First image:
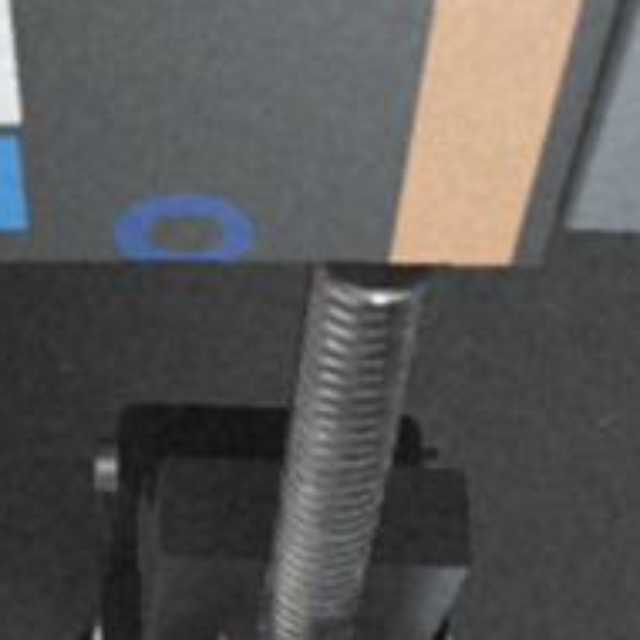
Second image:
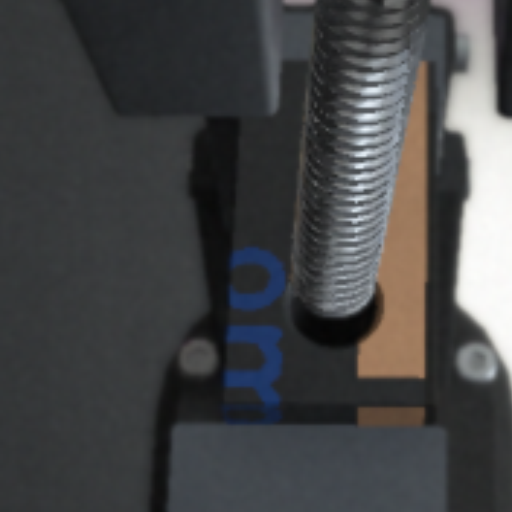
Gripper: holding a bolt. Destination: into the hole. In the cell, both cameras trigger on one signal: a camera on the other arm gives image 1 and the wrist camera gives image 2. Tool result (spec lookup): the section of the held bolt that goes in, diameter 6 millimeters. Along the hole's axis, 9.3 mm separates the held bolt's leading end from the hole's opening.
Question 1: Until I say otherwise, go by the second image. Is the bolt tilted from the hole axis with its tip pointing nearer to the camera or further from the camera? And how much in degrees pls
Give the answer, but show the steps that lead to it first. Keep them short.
If it were straight, the bolt would be seen about 26° from end-on
It's seen about 28° from end-on
Its rear end leans 28 - 26 = 2° further from the camera, so its tip points nearer to the camera
Answer: Nearer, 2 deg
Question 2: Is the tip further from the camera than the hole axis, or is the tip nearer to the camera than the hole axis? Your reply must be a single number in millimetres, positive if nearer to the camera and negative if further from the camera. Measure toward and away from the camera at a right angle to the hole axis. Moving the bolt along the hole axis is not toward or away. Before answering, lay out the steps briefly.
The second image: tip at [332, 281], hole at [333, 304]
The first image: tip at [375, 247], hole at [333, 118]
Let g be the gap along the axis, d the offset away from the second image's camera, and s the offset to the right in the second image
s ≈ 0.0 mm
In the second image it looks 1.6 mm out along the axis: 0.43 g + 0.9 d = 1.6
In the first image it looks 5.8 mm out along the axis: 0.64 g + 0.05 d + 0.77 s = 5.8
Solving: g = 9.3 mm, d = -2.7 mm
Answer: 2.7
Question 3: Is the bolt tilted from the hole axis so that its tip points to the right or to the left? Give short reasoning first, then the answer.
Tip at [332, 281]
30 mm back along its center line: [370, 17]
If it were straight, that would be at [319, 26]
The difference has a component of 51.4 px to the right
At about 19.47 px/mm, that's 51.4 / 19.47 = 2.6 mm
Its rear end leans asin(2.6 / 30) = 5° that way, so its tip points to the left
Answer: Left
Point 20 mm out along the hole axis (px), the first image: [303, 362]
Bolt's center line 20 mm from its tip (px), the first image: [333, 479]
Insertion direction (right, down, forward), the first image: [0.00, -0.36, -0.93]
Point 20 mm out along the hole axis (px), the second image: [326, 169]
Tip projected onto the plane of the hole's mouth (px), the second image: [335, 337]
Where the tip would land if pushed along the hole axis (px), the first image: [395, 123]
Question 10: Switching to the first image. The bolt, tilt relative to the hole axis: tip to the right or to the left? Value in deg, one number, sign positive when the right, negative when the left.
1
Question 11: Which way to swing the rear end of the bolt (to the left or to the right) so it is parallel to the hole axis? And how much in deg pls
Right, 1 deg
